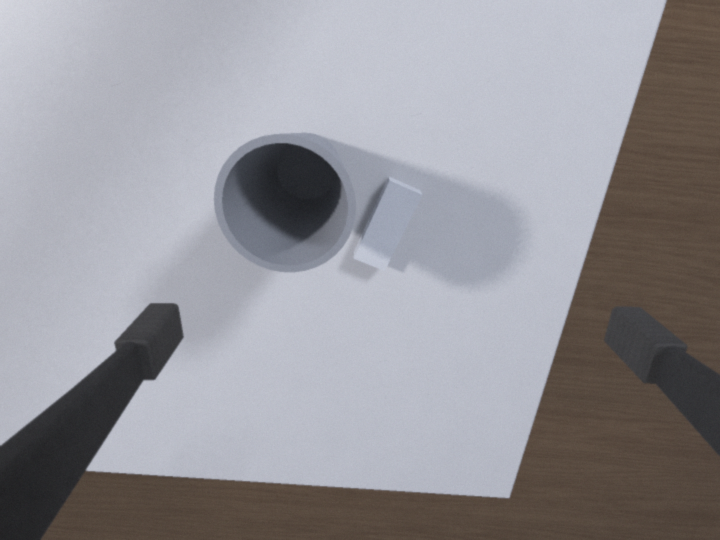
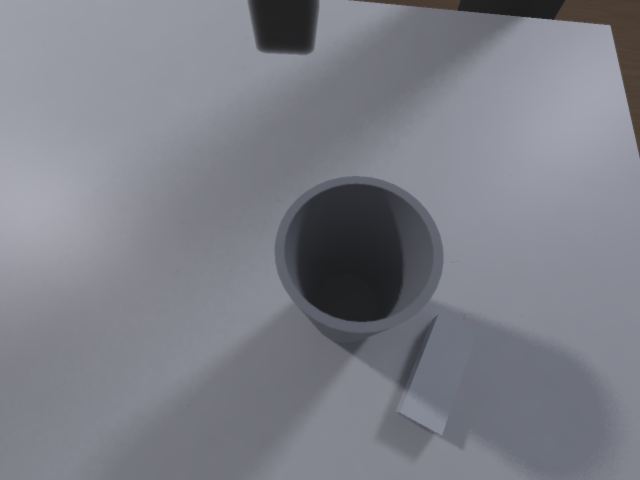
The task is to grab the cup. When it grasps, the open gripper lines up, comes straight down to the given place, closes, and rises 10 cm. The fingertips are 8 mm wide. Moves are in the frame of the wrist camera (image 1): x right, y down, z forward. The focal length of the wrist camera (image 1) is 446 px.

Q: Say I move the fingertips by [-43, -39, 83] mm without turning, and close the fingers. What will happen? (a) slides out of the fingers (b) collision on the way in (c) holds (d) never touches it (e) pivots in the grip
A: c

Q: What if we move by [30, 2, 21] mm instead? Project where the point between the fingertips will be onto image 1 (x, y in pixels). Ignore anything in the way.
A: [488, 319]

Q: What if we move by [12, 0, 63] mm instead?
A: [413, 303]

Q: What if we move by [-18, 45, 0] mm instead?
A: [325, 501]

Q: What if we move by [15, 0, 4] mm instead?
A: [451, 320]

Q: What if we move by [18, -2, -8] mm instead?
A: [476, 319]

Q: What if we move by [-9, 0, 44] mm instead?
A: [360, 307]

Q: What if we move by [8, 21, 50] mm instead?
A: [405, 364]

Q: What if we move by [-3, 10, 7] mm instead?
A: [383, 356]
